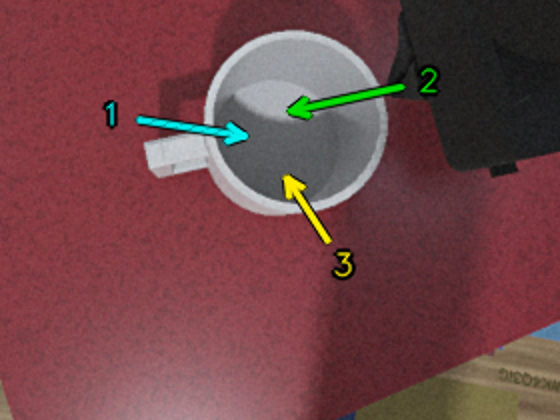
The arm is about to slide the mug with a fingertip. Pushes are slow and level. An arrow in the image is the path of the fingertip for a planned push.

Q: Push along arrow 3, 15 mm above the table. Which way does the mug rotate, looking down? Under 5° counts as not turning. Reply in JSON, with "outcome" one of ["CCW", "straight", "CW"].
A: {"outcome": "straight"}
